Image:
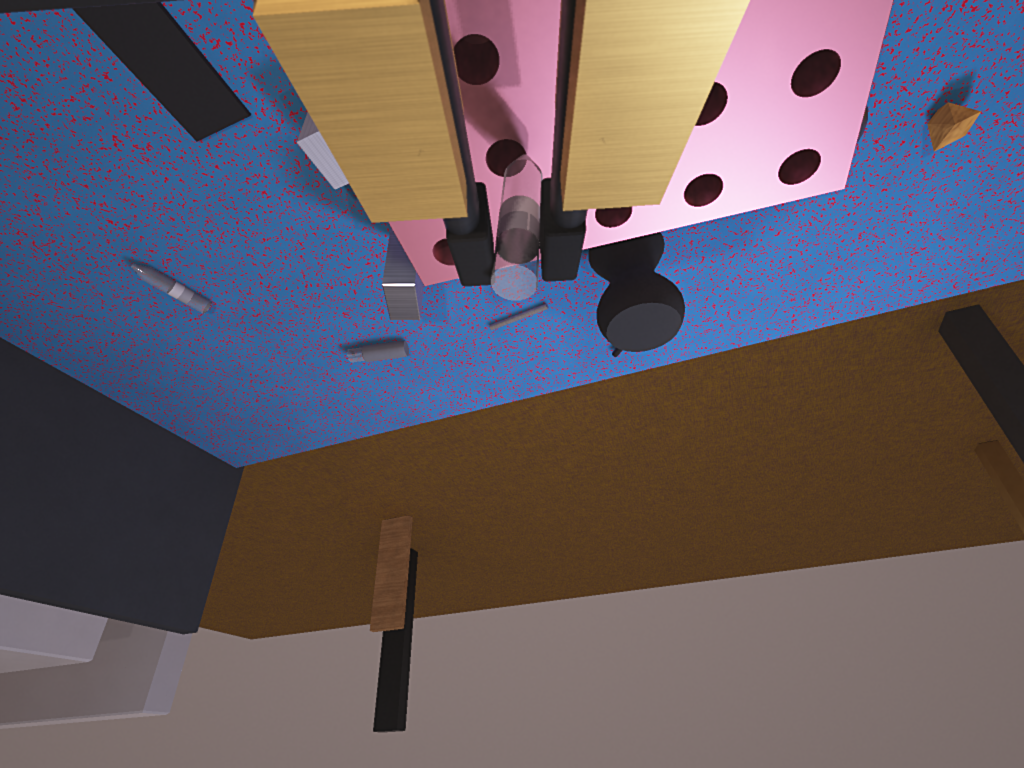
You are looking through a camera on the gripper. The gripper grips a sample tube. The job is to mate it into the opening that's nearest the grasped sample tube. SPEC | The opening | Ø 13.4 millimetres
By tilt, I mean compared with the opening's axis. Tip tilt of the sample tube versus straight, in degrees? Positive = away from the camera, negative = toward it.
+2°
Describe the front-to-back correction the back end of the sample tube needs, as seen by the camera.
Leaning away from the camera
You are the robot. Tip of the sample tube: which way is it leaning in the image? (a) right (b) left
a
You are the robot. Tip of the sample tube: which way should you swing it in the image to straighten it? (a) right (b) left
b
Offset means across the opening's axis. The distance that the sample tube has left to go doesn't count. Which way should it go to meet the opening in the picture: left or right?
Left
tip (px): (524, 158)
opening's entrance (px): (506, 158)
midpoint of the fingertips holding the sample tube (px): (517, 258)
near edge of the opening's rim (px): (504, 139)
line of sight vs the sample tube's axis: 30°
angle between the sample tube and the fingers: 65°
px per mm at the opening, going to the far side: 2.8
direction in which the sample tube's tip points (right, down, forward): [0.06, -0.79, 0.61]
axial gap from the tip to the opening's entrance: 1.8 mm
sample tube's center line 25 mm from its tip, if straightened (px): (528, 207)
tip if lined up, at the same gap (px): (506, 161)
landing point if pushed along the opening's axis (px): (524, 155)
